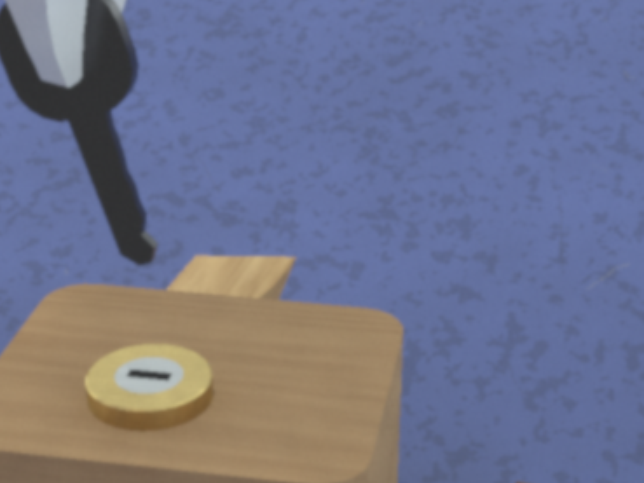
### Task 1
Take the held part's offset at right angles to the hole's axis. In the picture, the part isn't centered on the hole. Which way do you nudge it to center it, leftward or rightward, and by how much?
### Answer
Leftward, 1.2 mm
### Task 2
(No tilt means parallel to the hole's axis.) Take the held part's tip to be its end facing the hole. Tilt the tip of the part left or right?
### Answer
Left
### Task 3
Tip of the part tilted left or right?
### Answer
Right
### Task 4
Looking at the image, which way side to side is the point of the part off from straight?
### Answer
Right
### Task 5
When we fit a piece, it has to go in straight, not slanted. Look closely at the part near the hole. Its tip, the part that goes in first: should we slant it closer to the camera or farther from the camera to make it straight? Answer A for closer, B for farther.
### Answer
B
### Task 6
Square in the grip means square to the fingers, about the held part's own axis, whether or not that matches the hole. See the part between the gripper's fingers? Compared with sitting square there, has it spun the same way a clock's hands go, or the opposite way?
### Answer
It has spun the opposite way to a clock's hands, by 10°.
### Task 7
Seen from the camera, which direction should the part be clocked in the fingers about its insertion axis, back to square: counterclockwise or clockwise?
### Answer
clockwise
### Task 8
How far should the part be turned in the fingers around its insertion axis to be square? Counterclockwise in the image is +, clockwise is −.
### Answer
-10°
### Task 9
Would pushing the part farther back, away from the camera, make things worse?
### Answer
No
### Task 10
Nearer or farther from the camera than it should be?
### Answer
nearer
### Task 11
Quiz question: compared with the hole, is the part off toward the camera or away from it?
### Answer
Toward it
